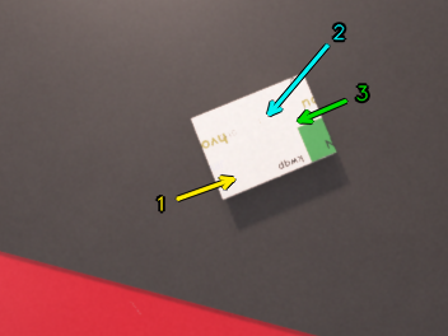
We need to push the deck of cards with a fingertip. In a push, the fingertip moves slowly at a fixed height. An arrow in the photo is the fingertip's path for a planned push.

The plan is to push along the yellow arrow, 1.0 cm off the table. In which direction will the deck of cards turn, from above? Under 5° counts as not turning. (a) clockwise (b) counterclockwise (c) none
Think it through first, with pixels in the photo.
The push goes from (178, 198) to (232, 179).
In the photo, it goes mostly right.
The center of mass is at (263, 136).
The push's line passes below the center of mass.
Pushing right, below the center of mass, turns it counterclockwise.
Answer: b
